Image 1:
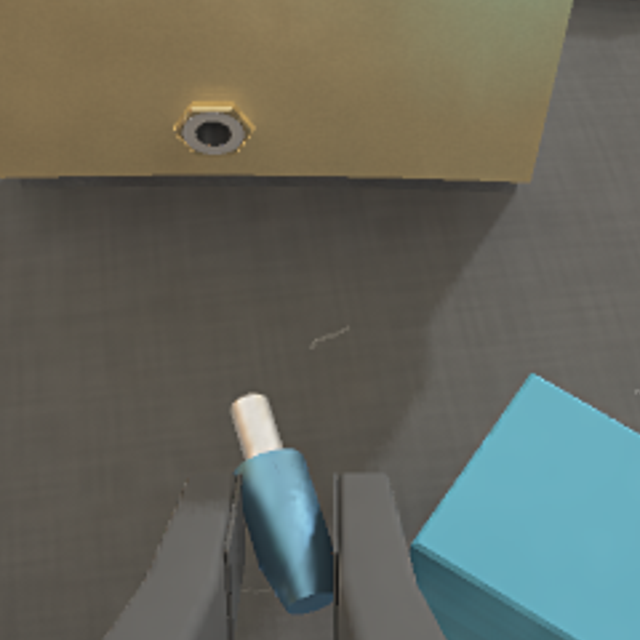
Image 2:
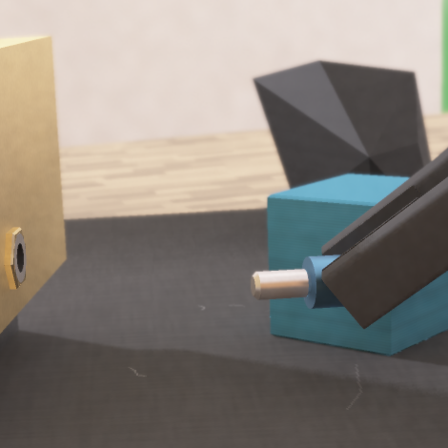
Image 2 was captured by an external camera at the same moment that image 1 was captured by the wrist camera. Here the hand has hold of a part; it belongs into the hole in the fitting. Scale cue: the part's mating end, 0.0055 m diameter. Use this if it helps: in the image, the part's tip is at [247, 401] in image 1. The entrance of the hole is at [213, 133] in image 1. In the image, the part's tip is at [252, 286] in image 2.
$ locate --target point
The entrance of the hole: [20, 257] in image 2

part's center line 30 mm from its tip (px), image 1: [307, 594]

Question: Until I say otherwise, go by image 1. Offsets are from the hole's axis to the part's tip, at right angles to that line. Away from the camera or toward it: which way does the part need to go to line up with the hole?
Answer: toward
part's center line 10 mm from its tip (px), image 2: [303, 283]
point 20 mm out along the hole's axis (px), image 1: [204, 231]

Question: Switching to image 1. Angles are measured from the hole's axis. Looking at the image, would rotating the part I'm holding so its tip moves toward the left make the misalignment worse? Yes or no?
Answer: Yes
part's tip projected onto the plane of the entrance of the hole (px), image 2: [30, 290]

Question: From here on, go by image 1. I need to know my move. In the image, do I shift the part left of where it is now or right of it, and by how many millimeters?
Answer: Left of it, 7.6 mm

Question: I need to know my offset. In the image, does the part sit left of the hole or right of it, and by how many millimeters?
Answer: Right of it, 7.6 mm
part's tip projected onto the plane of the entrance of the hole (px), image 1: [259, 168]
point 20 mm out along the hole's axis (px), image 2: [122, 255]

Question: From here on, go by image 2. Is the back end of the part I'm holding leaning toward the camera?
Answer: No.

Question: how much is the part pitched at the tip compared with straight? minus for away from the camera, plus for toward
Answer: +17°
